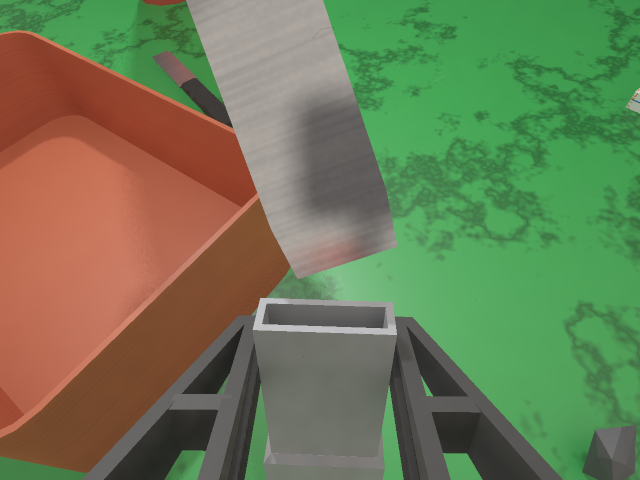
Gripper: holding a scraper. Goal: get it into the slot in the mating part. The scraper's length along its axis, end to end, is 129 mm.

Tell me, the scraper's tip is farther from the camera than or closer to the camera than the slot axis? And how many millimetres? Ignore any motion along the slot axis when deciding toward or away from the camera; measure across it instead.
0 mm
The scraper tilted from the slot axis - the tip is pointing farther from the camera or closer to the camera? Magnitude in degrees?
29 degrees closer
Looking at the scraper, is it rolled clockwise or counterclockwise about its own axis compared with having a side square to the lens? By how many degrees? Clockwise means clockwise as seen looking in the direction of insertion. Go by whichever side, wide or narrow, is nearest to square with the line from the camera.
6 degrees clockwise
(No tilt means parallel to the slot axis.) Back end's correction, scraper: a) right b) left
a
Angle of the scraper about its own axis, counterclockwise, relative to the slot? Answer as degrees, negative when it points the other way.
2
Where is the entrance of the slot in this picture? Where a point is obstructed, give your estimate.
(325, 315)
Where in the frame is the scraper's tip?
(346, 262)
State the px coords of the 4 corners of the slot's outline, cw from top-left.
(266, 303), (385, 307), (388, 328), (261, 324)
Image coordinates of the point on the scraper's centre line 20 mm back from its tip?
(298, 125)
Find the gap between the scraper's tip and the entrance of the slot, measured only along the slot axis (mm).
11
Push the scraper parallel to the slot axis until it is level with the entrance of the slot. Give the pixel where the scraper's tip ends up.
(344, 314)
